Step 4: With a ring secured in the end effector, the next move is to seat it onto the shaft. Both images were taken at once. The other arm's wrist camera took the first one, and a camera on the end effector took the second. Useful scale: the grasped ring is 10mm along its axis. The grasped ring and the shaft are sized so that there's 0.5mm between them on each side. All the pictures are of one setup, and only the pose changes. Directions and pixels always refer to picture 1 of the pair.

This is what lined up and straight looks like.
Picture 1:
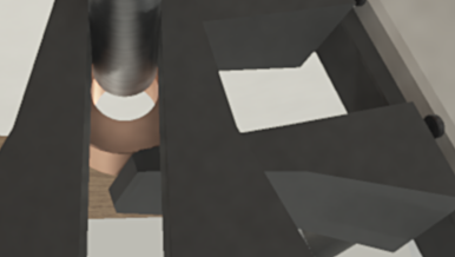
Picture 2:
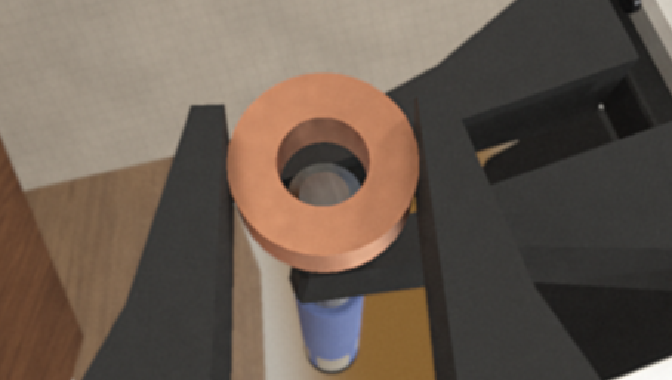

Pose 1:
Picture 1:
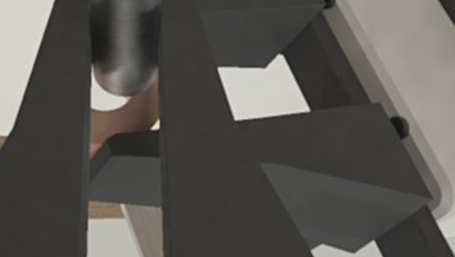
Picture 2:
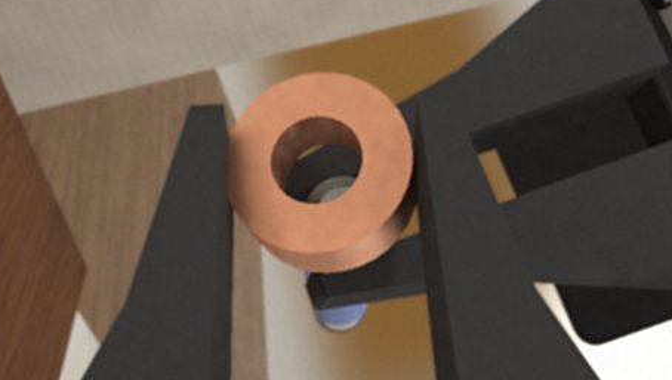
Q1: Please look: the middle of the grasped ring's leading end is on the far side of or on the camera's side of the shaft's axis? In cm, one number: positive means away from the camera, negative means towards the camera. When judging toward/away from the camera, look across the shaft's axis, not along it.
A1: +0.1

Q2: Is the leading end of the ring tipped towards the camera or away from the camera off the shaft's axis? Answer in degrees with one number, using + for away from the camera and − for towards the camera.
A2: -7
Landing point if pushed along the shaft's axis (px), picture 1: [102, 70]
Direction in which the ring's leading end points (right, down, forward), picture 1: [0.18, -0.47, -0.86]
